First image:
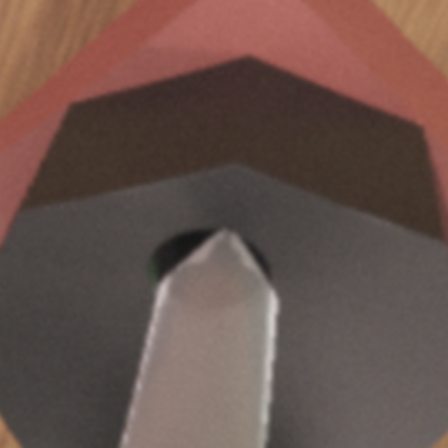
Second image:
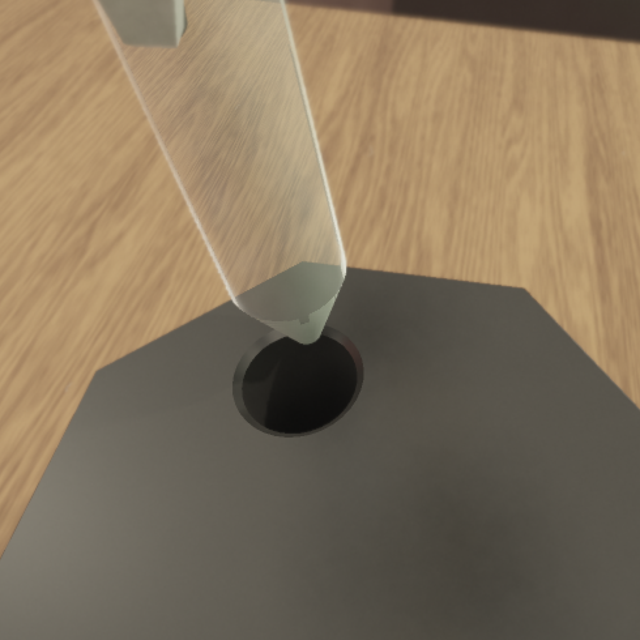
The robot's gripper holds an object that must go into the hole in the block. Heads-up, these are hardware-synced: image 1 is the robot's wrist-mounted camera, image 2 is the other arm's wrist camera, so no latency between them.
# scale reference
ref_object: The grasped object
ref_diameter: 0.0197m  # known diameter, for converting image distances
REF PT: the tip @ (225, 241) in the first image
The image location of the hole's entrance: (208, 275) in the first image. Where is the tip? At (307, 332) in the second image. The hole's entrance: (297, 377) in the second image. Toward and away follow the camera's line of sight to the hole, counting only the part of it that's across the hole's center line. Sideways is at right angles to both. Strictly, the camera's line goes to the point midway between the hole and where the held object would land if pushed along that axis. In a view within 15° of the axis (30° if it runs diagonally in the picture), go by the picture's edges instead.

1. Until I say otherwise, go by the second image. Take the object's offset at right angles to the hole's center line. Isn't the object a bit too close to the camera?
No

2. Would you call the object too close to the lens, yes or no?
No

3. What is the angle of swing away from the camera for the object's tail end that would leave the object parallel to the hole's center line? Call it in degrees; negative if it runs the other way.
0

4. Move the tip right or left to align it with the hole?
Left

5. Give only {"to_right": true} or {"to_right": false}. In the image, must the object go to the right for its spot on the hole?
{"to_right": false}
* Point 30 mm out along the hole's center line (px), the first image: (190, 385)
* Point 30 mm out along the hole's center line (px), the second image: (254, 269)
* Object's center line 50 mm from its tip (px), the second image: (231, 113)
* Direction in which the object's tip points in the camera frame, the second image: [0.09, 0.55, 0.83]
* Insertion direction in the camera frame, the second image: [0.09, 0.55, 0.83]
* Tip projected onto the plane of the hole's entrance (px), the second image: (307, 333)
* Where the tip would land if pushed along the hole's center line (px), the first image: (225, 241)

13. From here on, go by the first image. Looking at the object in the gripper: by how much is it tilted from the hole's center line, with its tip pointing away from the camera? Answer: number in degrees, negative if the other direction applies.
0
